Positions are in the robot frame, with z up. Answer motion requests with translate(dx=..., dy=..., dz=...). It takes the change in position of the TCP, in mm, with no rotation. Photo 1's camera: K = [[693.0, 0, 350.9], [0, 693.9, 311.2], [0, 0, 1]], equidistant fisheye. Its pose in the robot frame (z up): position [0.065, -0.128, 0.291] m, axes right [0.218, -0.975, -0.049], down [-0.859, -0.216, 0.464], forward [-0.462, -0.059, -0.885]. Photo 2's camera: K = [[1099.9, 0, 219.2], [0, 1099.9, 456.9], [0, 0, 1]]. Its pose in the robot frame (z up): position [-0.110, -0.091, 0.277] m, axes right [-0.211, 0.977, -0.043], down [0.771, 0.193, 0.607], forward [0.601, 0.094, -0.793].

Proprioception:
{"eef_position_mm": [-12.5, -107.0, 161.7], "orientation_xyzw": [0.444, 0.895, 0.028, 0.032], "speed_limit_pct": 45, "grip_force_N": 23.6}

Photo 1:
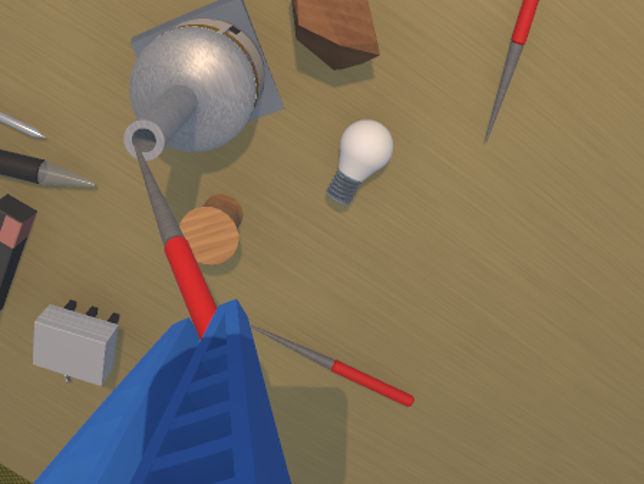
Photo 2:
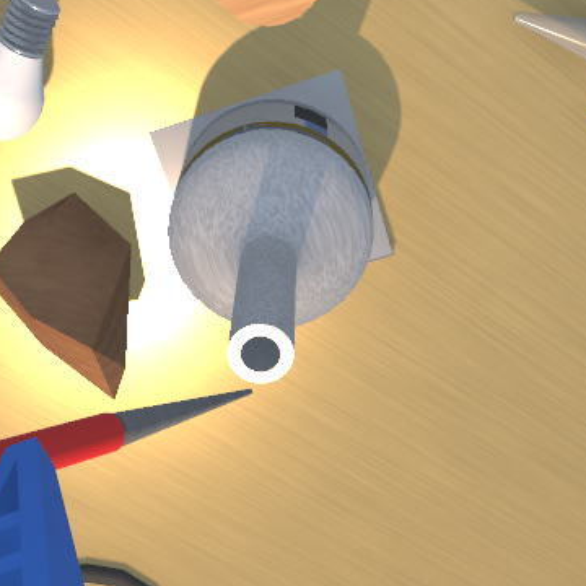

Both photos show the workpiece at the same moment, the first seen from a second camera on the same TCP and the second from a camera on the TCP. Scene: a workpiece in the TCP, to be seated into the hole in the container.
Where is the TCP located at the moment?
[-12.5, -107.0, 161.7]
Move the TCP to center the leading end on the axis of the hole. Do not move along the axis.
translate(dx=-2.1, dy=1.1, dz=-0.1)
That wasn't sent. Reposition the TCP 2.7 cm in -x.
translate(dx=-27.0, dy=0.0, dz=0.0)
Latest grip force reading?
23.6 N
